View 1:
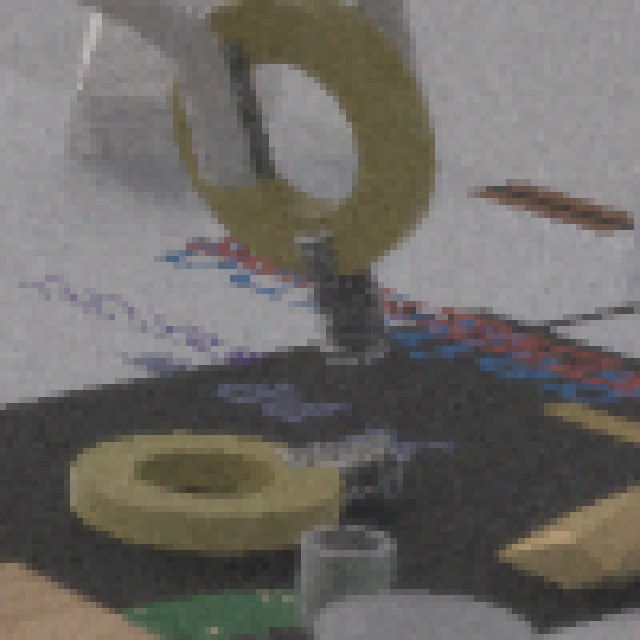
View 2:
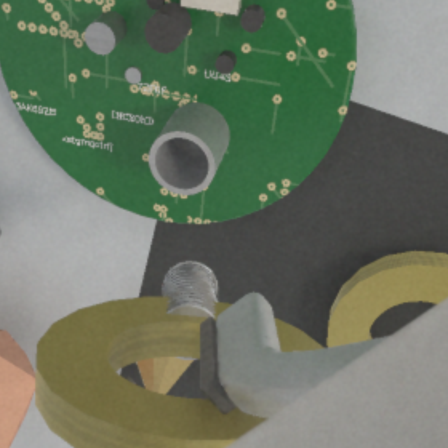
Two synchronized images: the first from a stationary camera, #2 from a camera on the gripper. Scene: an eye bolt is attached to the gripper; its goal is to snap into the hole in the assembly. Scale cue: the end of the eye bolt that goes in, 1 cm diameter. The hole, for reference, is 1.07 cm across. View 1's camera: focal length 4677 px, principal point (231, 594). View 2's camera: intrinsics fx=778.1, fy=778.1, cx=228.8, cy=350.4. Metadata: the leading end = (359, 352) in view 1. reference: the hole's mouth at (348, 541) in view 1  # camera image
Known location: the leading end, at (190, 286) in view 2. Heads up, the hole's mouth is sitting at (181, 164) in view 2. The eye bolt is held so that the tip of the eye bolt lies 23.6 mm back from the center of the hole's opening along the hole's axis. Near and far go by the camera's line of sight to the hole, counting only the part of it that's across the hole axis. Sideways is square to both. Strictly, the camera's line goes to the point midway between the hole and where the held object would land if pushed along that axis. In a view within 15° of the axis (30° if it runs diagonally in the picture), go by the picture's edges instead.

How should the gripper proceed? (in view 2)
Swing the eye bolt's tail end 7° left and 16° away from the camera, pivoting on its leading end. Shift the eye bolt 11 mm left and 8 mm towards the camera. Then push it straight in.
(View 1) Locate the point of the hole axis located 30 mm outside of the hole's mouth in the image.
(361, 334)
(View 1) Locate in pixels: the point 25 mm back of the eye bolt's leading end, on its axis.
(316, 187)
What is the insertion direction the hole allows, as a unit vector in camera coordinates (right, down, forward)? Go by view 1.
[-0.05, 0.94, 0.32]
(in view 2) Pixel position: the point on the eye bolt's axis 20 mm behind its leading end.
(189, 334)
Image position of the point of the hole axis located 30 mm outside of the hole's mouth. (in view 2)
(137, 243)
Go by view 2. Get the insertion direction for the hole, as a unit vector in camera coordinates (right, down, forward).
[0.19, -0.61, 0.77]
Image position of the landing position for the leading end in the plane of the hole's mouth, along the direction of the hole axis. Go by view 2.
(217, 221)
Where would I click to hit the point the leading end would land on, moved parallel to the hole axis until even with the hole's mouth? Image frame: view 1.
(348, 511)
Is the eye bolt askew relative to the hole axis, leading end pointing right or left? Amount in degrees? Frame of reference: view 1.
right, 17°
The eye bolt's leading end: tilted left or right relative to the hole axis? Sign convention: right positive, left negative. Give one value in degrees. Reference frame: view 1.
17
